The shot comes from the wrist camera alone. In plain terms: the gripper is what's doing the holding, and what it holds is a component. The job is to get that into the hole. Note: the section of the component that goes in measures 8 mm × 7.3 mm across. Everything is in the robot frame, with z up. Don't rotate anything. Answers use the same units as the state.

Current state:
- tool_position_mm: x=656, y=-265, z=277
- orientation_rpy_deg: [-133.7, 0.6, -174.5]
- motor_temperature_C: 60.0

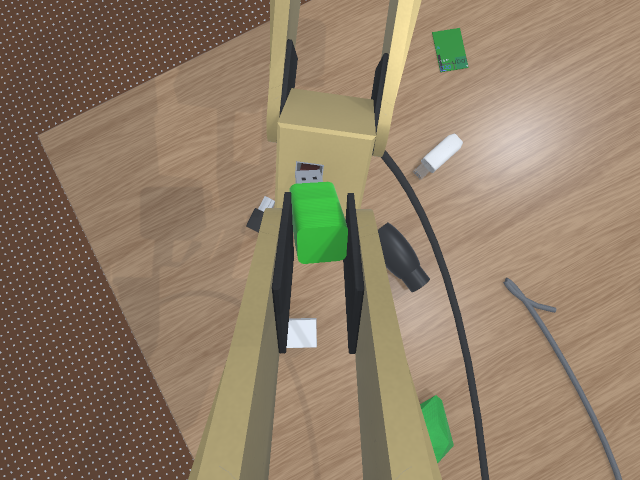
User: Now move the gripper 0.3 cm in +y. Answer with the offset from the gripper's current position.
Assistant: x=0, y=3, z=0
